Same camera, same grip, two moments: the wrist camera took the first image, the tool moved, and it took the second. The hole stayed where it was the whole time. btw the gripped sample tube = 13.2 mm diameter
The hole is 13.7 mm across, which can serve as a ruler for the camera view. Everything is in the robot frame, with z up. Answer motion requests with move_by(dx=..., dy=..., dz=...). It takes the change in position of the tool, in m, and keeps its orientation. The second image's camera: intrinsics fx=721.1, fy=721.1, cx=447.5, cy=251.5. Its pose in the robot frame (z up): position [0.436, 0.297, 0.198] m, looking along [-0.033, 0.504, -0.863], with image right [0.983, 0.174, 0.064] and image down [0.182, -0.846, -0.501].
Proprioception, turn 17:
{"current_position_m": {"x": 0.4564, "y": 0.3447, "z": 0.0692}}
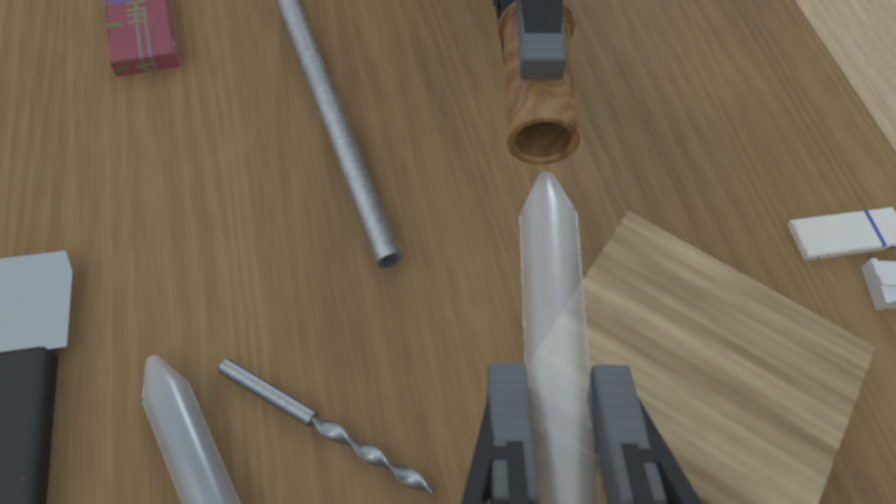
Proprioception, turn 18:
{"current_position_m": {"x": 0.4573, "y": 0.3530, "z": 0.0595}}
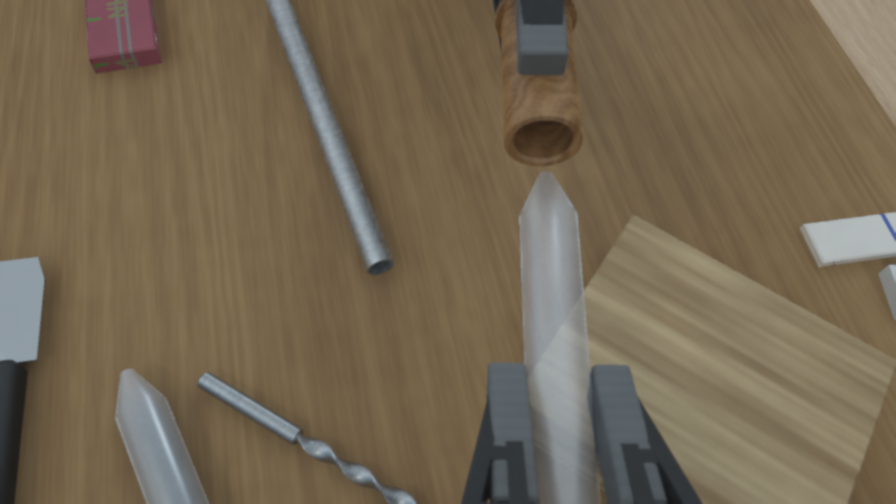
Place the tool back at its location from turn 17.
move_by(dx=-0.0009, dy=-0.0083, dz=0.0097)

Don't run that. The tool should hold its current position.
move_by(dx=0.0000, dy=0.0000, dz=0.0000)
